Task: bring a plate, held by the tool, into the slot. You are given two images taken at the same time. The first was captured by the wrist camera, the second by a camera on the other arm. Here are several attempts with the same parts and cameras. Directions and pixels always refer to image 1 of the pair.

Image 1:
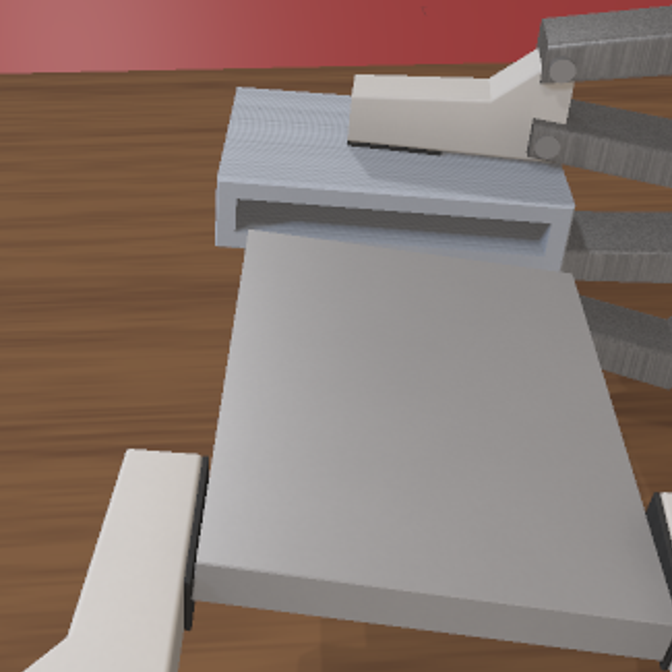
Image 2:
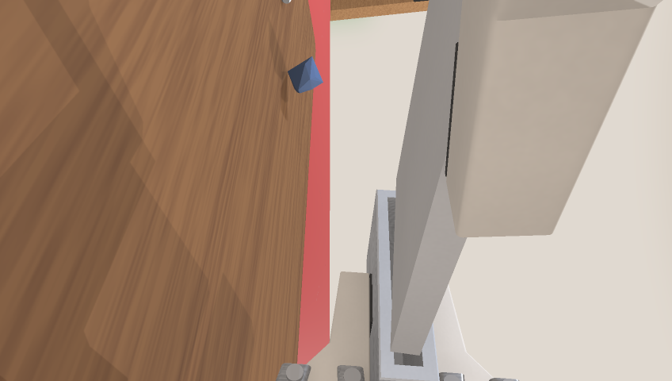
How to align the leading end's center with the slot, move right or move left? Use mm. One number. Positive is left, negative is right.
+2.3
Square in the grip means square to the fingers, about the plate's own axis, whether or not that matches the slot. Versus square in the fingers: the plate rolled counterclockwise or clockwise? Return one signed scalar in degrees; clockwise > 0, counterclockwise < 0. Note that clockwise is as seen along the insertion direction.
+4
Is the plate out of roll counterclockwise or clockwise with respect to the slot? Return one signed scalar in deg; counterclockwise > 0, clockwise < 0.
-4
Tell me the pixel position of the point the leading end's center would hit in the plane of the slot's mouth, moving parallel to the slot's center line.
[404, 232]

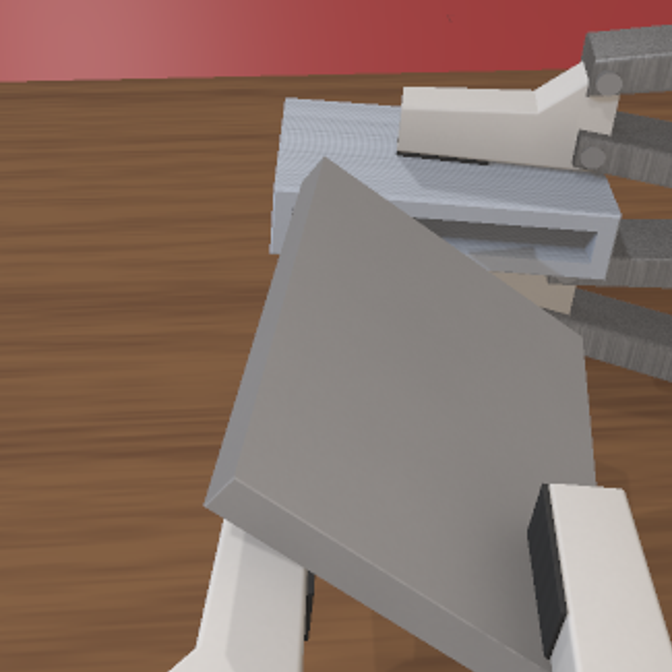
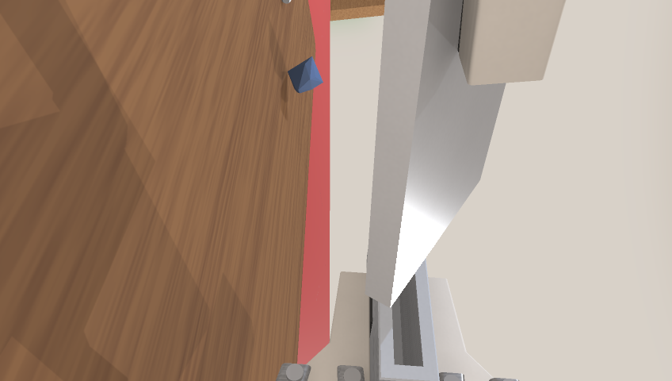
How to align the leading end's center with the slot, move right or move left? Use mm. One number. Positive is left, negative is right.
-0.1
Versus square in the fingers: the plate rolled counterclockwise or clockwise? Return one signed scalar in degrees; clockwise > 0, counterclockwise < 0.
+31
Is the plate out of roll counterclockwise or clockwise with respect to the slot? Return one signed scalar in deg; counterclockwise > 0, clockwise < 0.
-32
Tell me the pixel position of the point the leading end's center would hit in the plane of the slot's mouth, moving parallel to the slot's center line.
[438, 211]

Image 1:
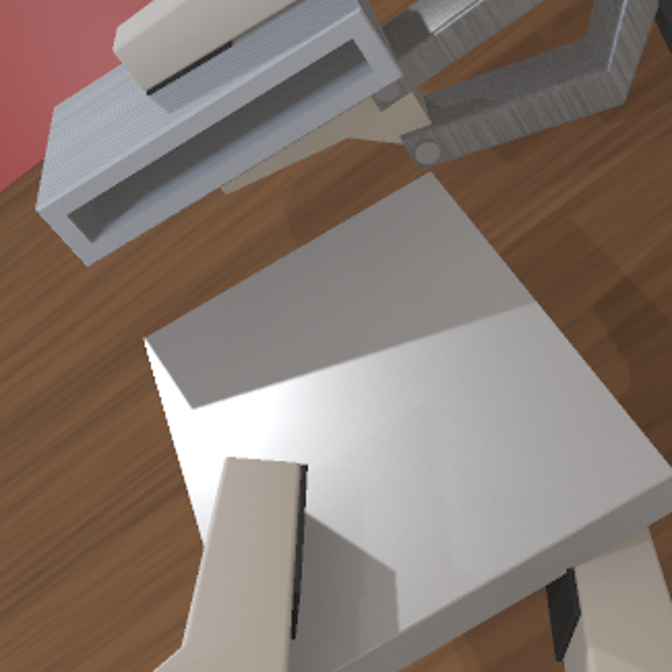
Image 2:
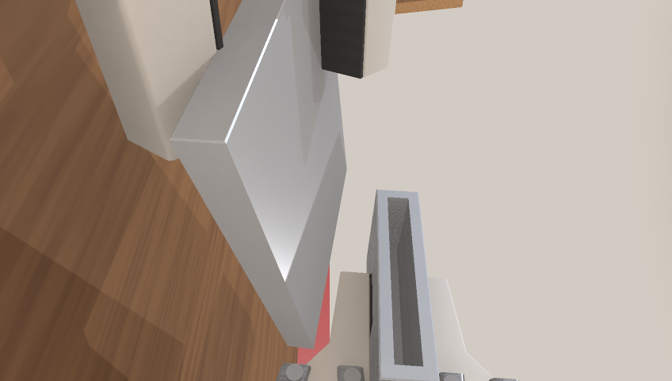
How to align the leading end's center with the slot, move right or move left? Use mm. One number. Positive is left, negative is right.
+9.6
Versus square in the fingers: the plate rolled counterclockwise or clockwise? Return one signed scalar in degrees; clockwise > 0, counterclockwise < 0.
-29
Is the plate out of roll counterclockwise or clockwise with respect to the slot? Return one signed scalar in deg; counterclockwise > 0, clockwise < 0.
-6
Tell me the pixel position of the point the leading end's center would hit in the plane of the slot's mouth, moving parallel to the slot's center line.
[290, 244]

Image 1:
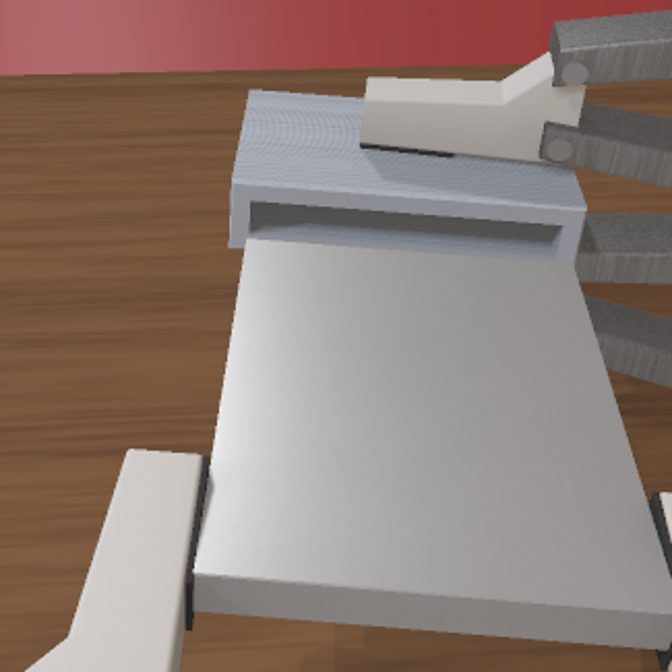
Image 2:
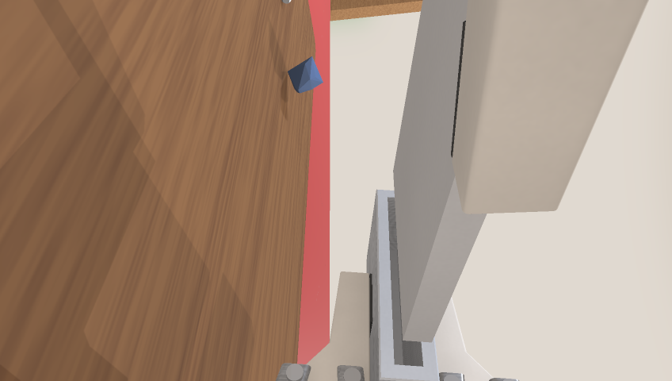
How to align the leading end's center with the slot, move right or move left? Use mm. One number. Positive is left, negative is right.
0.0
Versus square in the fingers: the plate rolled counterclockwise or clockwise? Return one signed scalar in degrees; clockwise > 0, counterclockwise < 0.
0
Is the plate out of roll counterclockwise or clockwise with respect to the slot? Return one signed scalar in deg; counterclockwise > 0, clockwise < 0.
0
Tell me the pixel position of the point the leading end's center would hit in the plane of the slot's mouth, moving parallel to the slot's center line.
[404, 229]
